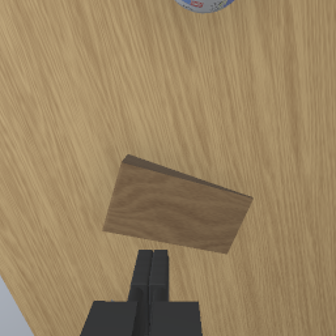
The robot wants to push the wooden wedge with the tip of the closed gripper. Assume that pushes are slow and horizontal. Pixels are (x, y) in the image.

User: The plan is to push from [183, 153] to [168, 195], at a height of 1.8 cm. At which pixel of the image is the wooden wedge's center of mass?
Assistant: [163, 205]

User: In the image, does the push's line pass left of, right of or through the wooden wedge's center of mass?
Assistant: Through it

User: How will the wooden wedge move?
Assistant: It slides along with almost no turn.
